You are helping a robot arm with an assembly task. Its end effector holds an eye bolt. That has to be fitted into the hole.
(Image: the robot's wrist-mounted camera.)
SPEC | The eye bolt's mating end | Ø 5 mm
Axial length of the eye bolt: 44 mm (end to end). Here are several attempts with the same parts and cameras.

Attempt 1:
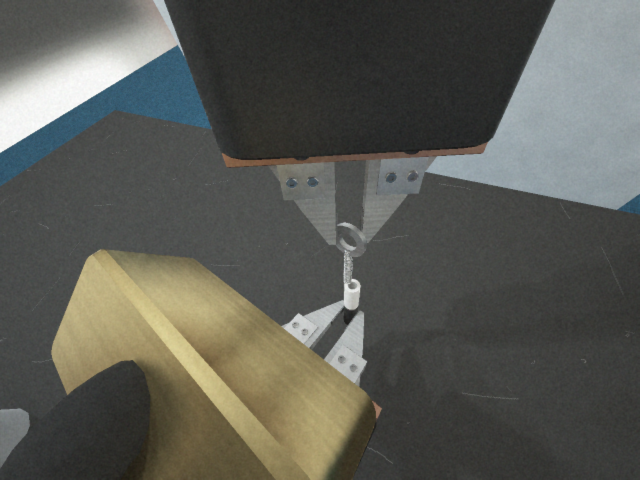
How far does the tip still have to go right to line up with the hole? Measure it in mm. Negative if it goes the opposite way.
3
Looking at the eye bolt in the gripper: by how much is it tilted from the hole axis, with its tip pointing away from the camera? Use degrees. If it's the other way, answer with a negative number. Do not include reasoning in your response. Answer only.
0
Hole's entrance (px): (352, 285)
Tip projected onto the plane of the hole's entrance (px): (347, 285)
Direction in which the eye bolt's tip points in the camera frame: [0.05, 0.71, 0.70]

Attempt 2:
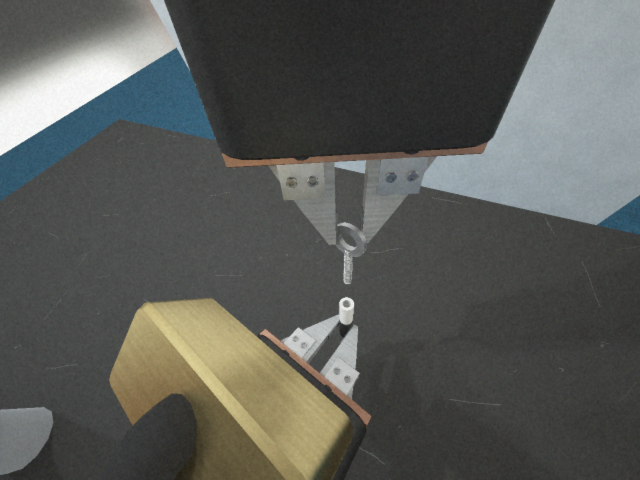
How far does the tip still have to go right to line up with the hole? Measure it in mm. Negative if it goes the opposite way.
0
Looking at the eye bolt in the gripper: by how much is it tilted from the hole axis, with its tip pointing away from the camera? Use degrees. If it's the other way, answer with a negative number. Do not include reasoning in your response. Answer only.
0
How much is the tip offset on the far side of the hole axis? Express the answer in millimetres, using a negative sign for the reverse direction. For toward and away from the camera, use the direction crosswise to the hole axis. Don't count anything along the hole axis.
0
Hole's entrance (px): (346, 303)
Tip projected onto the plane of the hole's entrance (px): (346, 303)
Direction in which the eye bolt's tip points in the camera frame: [0.05, 0.71, 0.70]

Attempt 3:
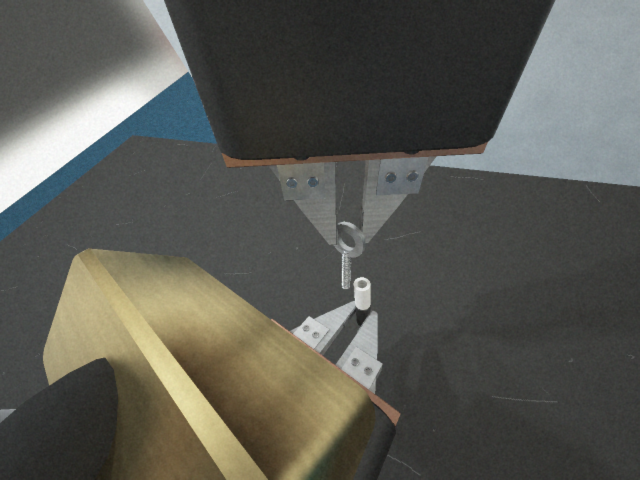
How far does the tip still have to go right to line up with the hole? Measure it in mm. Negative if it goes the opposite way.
10
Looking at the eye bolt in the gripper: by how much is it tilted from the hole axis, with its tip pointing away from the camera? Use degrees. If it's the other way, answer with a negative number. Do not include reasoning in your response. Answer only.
-5
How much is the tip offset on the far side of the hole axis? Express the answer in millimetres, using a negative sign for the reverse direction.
-1
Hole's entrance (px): (361, 284)
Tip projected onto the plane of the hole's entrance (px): (345, 286)
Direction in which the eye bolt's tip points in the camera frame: [0.03, 0.79, 0.61]

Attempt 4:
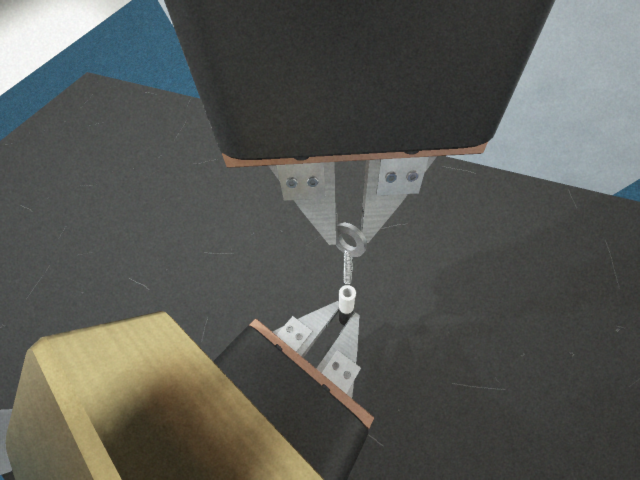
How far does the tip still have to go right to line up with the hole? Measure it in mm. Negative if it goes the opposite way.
1
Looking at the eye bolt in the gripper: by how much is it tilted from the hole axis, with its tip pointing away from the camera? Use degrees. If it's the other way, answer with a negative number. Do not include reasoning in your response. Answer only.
-7
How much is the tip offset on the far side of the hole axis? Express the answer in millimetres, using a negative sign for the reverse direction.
6
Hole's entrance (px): (347, 292)
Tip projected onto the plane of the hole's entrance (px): (347, 283)
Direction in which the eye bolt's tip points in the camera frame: [0.05, 0.71, 0.70]

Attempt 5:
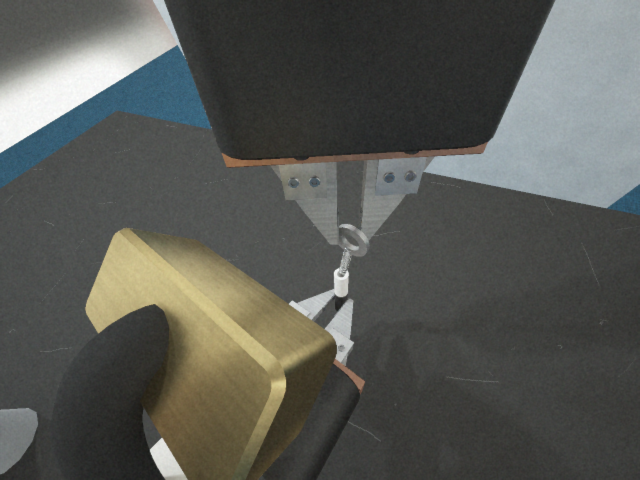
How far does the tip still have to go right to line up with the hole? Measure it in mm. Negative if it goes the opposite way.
-1
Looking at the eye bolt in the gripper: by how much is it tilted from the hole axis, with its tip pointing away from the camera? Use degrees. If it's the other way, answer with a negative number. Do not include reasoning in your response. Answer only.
12
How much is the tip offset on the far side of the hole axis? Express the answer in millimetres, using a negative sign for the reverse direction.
-6
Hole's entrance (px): (341, 273)
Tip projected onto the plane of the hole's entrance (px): (342, 280)
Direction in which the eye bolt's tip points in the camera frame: [-0.06, 0.55, 0.84]

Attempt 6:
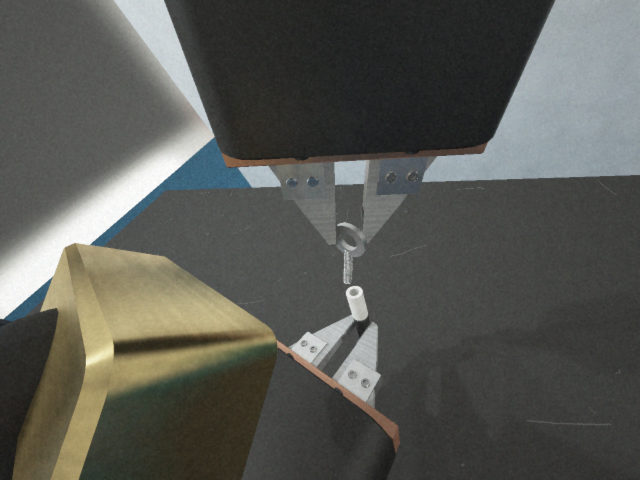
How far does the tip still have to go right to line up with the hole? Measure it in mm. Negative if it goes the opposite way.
2
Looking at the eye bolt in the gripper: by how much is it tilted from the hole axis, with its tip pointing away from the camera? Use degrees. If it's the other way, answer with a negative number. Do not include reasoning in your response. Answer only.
12
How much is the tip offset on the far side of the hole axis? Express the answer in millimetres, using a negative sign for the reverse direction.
6
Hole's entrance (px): (354, 292)
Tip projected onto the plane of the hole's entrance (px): (348, 285)
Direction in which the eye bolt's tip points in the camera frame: [0.05, 0.71, 0.70]

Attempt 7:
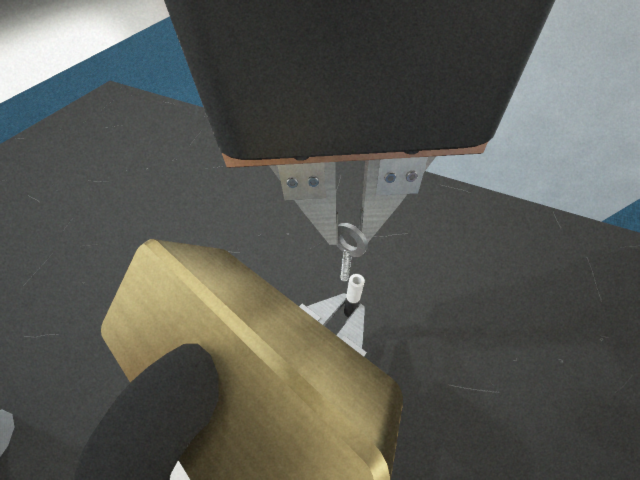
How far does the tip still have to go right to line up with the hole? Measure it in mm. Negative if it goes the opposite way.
8
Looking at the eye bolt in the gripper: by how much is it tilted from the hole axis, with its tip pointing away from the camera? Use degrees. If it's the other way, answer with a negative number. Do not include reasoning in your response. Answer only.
1
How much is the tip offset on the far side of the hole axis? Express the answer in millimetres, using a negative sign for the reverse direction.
-5
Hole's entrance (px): (356, 280)
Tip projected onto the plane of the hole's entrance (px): (343, 284)
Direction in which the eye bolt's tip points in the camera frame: [-0.01, 0.67, 0.74]

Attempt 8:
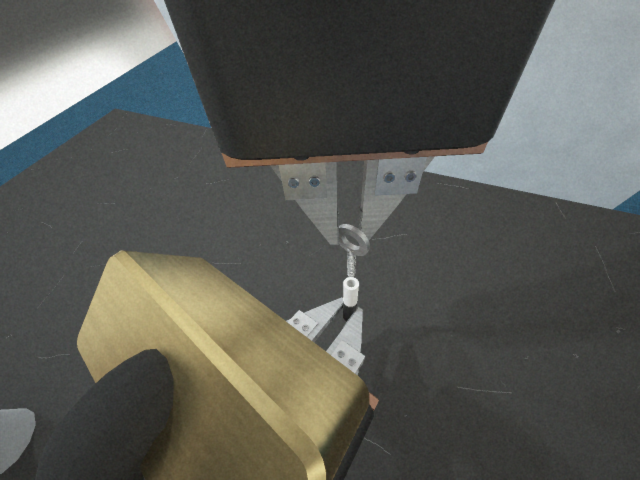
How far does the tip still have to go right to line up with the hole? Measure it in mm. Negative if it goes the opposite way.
0
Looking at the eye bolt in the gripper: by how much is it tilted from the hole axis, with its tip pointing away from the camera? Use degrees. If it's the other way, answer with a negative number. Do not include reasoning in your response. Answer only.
8
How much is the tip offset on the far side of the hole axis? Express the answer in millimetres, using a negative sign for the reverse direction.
1
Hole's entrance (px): (351, 283)
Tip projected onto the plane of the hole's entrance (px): (350, 281)
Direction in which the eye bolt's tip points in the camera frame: [0.08, 0.60, 0.80]
